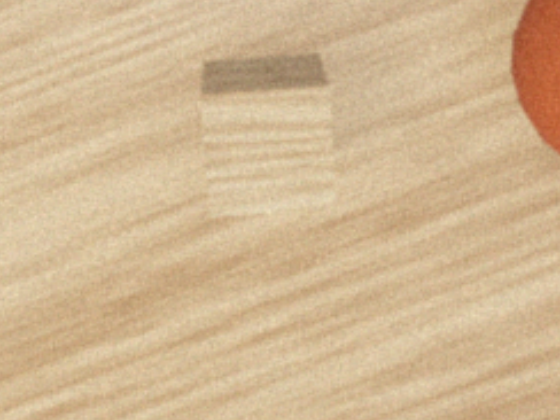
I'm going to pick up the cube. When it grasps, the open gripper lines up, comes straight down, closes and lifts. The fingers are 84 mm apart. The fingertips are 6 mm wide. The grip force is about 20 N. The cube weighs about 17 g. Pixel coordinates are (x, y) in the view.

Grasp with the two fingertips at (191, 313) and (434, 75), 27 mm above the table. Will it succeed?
No.
